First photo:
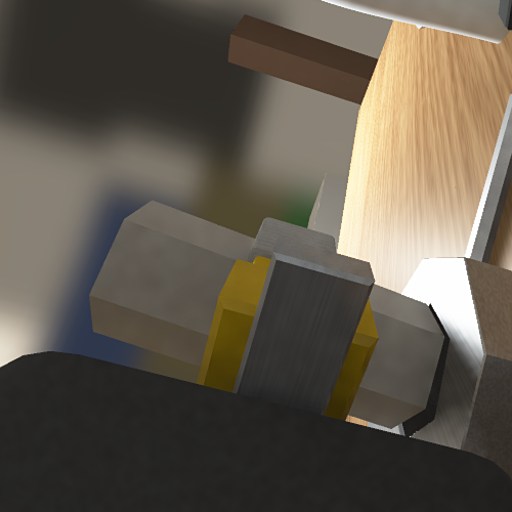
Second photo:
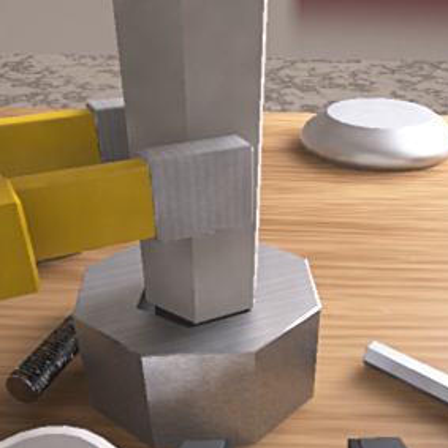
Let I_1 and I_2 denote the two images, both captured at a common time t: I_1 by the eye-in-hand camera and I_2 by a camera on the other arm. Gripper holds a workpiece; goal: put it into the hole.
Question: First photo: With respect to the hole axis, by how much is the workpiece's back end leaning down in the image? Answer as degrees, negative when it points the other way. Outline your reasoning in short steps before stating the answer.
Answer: Leading end at [409, 364]
50 mm back along its center line: [254, 309]
If it were straight, that would be at [250, 321]
The difference has a component of 12.6 px up in the image
At about 3.51 px/mm, that's 12.6 / 3.51 = 3.6 mm
Its back end leans asin(3.6 / 50) = 4° that way, so its leading end points down in the image
So: -4
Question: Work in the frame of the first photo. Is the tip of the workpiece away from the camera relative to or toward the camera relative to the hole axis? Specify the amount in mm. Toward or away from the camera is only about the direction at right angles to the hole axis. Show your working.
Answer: The first photo: leading end at [409, 364], hole at [416, 370]
The second photo: leading end at [203, 286], hole at [197, 292]
Let g be the gap along the axis, d the offset away from the first photo's camera, and s the offset downward in the first photo
s ≈ -1.1 mm
In the first photo it looks 2.4 mm out along the axis: 0.93 g + 0.37 d = 2.4
In the second photo it looks 2.0 mm across the axis (right is positive): 0.62 d - 0.79 s = 2.0
Solving: g = 1.9 mm, d = 1.8 mm
So: Away, 1.8 mm
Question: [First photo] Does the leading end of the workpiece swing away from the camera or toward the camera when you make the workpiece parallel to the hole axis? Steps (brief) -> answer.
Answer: If it were straight, the workpiece would be seen about 69° from end-on
It's seen about 66° from end-on
Its back end leans 69 - 66 = 3° toward the camera, so its leading end points away from the camera
So: Toward
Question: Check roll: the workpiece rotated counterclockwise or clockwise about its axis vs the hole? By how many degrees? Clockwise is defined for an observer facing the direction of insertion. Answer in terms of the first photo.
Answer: 0°
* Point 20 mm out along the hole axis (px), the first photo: [353, 353]
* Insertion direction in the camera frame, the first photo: [0.96, 0.28, 0.10]
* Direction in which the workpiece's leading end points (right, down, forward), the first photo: [0.92, 0.36, 0.14]
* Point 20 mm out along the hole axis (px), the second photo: [193, 236]
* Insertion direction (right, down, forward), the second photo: [-0.01, 0.78, 0.62]
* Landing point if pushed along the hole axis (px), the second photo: [203, 291]
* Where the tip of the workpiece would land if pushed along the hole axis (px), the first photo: [415, 365]
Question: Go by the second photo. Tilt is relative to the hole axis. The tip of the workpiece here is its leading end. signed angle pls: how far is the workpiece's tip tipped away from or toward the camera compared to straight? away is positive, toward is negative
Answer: +5°
